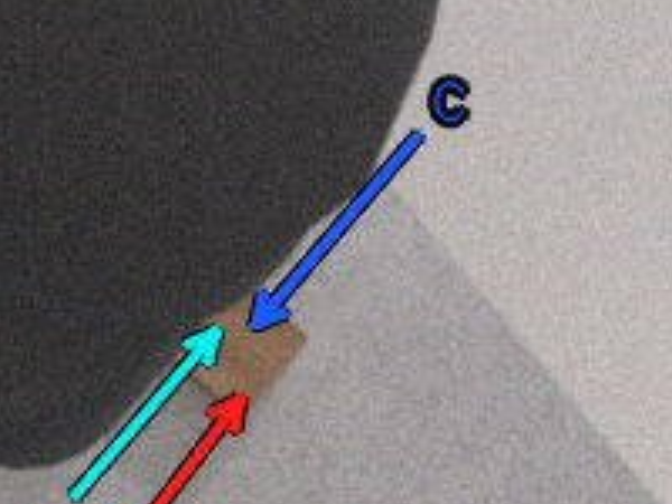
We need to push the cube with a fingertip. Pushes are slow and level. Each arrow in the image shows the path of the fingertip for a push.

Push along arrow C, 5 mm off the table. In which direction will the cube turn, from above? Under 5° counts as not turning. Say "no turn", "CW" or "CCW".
no turn
